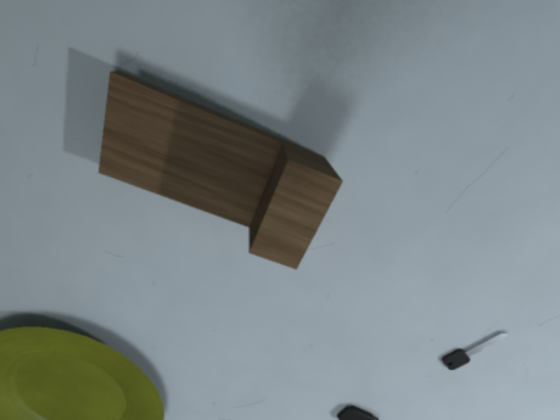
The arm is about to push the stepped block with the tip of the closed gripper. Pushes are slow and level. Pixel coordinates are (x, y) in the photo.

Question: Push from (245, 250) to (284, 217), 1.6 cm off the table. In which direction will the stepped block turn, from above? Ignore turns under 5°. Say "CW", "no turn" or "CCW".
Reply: CCW
